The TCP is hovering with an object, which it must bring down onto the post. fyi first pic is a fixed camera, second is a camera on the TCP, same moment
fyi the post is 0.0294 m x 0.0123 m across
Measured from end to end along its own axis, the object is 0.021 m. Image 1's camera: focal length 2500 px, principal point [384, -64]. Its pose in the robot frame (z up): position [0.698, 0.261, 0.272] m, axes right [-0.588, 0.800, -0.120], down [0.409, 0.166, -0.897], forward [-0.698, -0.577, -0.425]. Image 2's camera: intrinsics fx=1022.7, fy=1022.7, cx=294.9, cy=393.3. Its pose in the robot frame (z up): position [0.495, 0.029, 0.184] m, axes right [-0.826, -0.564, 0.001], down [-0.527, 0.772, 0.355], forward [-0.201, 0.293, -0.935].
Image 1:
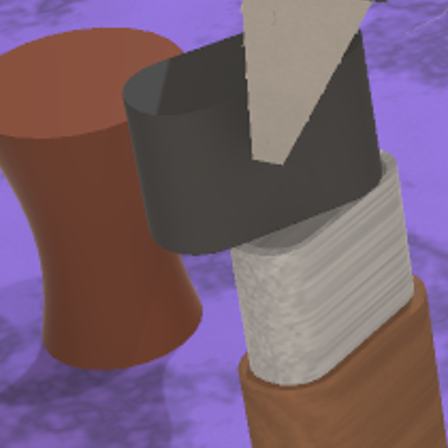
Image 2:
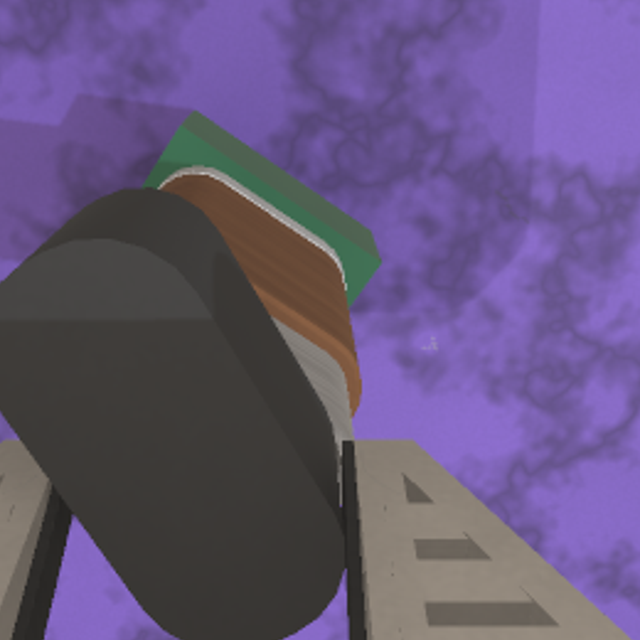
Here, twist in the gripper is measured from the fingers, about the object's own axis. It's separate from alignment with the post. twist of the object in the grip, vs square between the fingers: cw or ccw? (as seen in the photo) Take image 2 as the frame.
ccw
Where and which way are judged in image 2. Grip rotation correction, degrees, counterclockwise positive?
-30°
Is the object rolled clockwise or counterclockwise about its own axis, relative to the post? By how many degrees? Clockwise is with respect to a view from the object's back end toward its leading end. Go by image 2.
Clockwise, 26 deg
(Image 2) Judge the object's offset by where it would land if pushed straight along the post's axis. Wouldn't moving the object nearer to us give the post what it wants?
No
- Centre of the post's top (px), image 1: [313, 199]
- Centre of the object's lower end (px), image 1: [267, 201]
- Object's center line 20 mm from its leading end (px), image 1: [244, 72]
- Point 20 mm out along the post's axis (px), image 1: [293, 70]
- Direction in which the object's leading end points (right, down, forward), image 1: [0.13, 0.90, 0.42]
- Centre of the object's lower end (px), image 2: [195, 363]
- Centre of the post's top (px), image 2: [213, 422]
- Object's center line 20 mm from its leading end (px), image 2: [171, 452]
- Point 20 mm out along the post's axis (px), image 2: [194, 524]
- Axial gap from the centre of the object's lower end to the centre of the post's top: 0.0011 m
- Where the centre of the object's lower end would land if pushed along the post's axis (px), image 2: [196, 359]
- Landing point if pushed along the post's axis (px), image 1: [268, 208]
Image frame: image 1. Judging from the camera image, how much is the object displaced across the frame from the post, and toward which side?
6.3 mm toward the left
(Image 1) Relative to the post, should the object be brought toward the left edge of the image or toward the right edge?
It should be brought toward the right edge.
